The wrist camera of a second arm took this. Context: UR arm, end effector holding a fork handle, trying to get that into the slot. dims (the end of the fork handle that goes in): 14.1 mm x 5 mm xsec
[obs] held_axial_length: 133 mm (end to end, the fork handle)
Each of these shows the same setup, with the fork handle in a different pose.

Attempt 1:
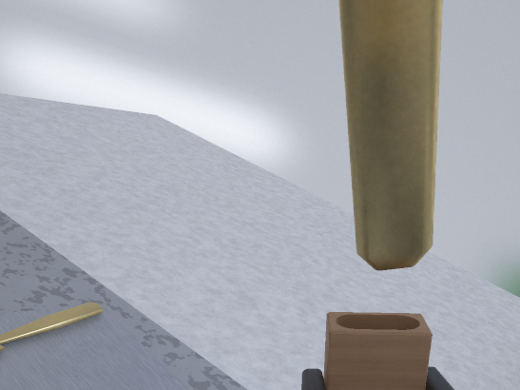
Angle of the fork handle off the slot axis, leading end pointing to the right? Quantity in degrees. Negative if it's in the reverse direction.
5.2

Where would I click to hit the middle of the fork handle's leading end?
(394, 264)

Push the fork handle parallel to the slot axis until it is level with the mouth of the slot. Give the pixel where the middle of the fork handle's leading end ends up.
(388, 322)

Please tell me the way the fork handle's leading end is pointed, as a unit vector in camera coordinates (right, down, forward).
[0.17, 0.71, 0.69]

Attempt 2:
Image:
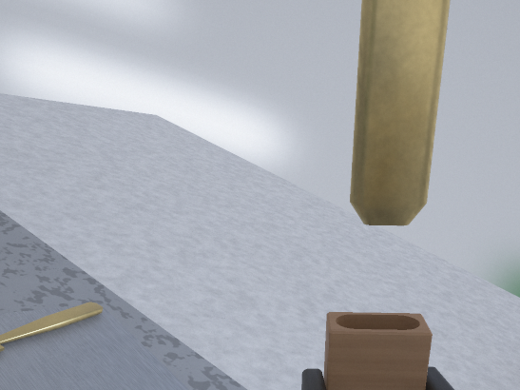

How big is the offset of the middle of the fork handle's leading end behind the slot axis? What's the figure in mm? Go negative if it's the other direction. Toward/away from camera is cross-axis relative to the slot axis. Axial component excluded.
0.0

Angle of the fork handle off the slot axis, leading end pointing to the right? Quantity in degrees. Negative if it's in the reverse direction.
0.0

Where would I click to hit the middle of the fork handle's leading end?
(386, 223)

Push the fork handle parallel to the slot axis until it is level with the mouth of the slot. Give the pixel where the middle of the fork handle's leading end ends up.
(377, 321)

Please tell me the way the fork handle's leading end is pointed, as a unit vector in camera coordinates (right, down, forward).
[0.00, 0.91, 0.42]

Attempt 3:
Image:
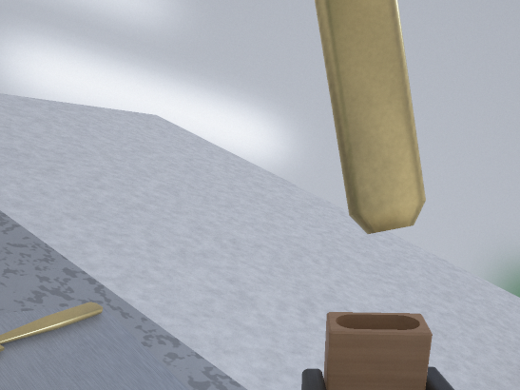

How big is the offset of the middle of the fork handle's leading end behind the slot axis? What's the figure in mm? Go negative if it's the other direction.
-1.4

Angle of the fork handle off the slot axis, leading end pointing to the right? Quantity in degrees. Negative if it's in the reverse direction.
13.7

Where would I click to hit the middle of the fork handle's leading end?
(390, 229)

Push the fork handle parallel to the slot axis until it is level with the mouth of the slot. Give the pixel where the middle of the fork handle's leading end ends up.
(381, 324)

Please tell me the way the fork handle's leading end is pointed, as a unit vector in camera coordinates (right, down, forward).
[0.18, 0.97, 0.15]

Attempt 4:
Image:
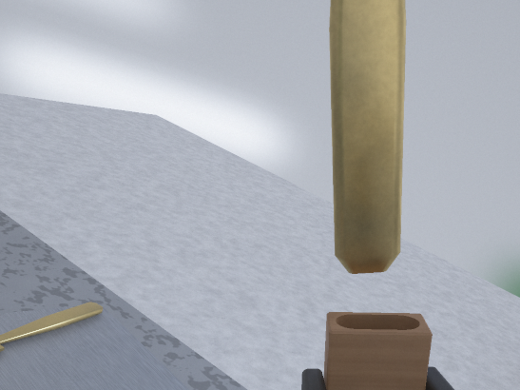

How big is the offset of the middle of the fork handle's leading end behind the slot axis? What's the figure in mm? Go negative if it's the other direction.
13.6

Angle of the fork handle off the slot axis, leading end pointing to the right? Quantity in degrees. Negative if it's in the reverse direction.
4.1

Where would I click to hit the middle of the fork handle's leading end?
(367, 270)

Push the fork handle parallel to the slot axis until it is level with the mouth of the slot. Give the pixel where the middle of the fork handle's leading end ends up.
(365, 298)

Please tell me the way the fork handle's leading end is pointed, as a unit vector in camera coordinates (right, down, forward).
[0.08, 0.90, 0.42]

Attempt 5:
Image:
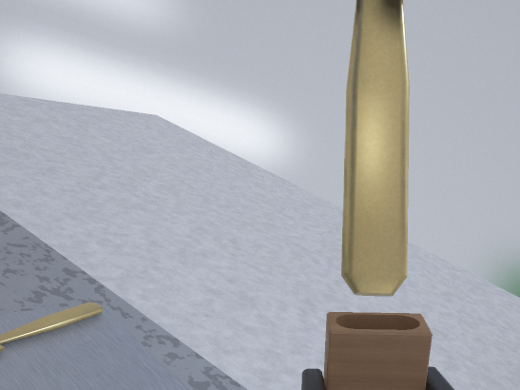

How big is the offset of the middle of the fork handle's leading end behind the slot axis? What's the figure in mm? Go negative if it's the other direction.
8.9

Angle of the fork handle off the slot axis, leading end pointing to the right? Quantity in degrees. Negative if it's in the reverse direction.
3.6

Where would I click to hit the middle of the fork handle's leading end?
(373, 294)

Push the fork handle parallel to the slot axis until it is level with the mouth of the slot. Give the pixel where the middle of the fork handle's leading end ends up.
(372, 305)

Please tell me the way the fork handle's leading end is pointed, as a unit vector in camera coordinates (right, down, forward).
[-0.04, 0.99, -0.13]

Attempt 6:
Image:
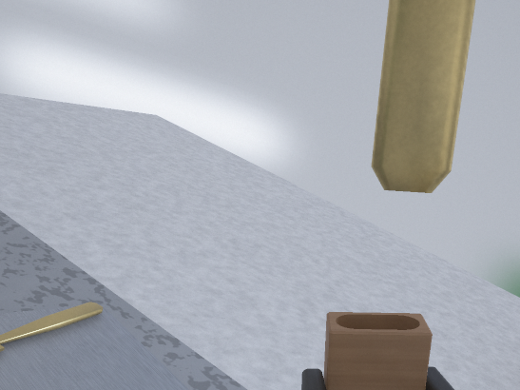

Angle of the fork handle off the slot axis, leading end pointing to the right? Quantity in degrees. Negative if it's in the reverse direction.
-1.6

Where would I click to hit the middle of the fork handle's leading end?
(407, 191)

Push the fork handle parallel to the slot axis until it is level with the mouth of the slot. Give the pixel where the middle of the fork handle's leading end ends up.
(394, 323)

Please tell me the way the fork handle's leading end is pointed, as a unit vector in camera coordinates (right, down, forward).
[-0.06, 0.96, 0.28]

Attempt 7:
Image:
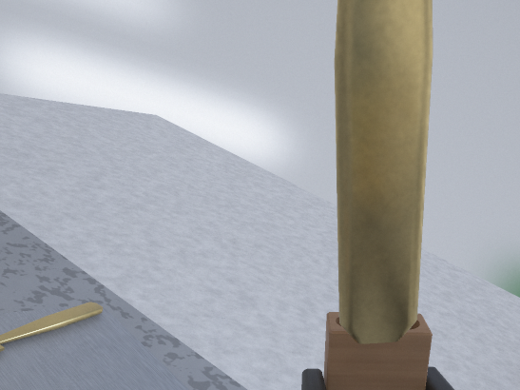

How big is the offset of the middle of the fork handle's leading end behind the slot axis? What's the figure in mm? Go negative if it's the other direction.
-9.8

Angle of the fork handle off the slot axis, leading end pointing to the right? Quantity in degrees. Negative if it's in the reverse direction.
3.3

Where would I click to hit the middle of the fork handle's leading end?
(377, 338)

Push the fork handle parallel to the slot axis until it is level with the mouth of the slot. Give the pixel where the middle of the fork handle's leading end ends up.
(377, 341)

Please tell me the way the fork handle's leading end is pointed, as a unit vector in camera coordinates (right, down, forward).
[0.08, 0.86, 0.51]

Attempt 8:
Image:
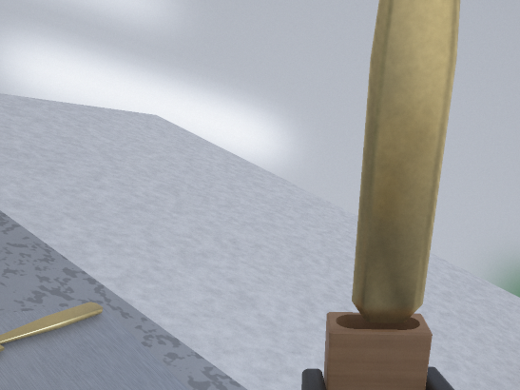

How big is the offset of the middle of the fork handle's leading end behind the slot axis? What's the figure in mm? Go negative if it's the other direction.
0.9

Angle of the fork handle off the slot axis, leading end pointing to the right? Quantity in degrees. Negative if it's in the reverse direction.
-0.7

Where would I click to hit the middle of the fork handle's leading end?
(385, 319)

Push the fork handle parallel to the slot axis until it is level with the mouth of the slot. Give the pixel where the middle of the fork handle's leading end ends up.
(385, 320)

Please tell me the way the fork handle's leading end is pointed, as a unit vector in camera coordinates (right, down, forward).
[0.00, 0.89, 0.45]
